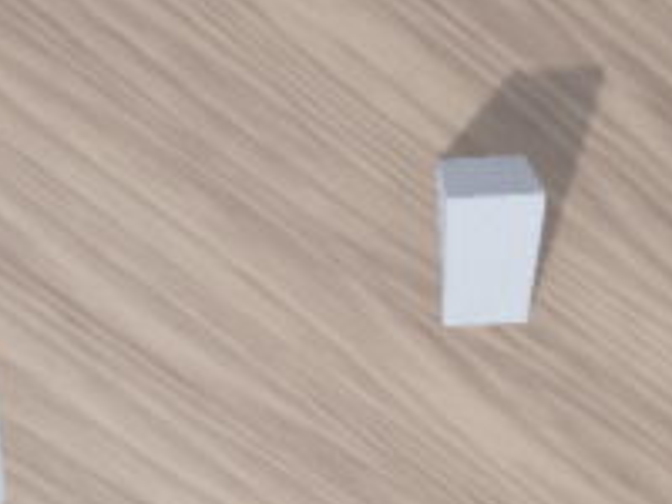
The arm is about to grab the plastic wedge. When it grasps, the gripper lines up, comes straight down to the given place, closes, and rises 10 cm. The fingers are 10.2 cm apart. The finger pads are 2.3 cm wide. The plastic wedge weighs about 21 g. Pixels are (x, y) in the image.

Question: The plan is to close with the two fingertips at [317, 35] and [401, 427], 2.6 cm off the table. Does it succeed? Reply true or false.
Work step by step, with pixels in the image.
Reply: Way in: clear.
Between the pads: nothing. They close 0.8 cm to the side of it.
Answer: false
